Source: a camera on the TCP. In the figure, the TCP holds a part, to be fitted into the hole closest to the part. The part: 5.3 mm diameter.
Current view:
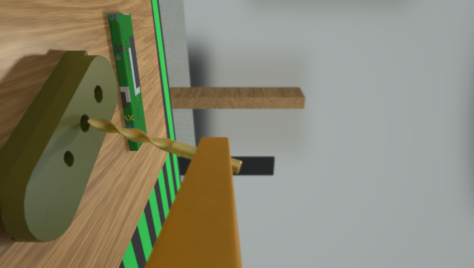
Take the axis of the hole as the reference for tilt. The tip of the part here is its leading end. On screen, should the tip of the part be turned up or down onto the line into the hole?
down
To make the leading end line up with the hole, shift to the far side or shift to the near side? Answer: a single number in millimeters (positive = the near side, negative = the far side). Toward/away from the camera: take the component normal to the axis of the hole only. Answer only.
+1.6
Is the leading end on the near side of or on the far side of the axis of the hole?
far side
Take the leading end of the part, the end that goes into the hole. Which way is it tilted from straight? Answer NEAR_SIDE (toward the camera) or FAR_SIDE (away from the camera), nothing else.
FAR_SIDE
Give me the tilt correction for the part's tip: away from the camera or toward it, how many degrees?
Toward the camera, 3°
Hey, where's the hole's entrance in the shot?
(85, 123)
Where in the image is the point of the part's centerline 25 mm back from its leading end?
(149, 139)
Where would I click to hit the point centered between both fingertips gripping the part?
(216, 153)
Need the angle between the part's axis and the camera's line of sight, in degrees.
61
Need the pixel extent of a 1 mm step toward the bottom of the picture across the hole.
2.5
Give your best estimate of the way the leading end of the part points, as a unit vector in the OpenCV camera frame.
[-0.96, -0.29, 0.04]
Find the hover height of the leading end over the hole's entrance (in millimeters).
1.7
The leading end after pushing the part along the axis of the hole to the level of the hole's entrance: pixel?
(87, 121)
